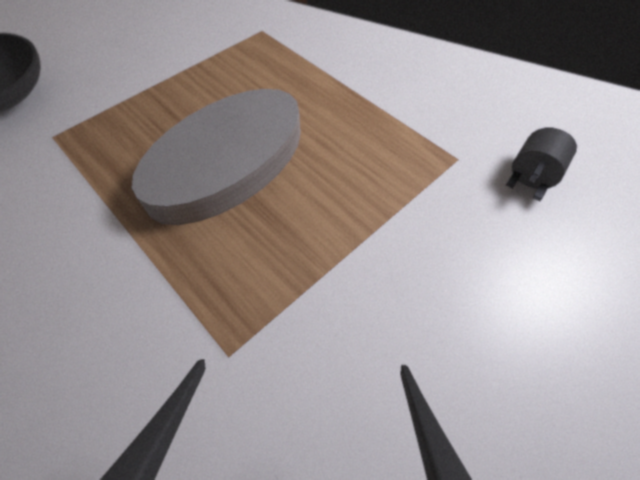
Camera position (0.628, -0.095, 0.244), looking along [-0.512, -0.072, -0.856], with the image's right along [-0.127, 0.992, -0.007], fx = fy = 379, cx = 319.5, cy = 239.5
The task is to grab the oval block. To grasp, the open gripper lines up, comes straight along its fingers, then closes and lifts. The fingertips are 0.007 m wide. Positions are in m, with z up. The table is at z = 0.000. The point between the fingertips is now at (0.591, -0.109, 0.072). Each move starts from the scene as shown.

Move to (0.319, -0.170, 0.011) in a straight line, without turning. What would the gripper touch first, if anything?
The oval block

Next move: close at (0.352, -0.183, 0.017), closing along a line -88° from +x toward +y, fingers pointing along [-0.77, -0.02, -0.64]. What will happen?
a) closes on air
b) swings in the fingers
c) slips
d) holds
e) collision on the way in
c
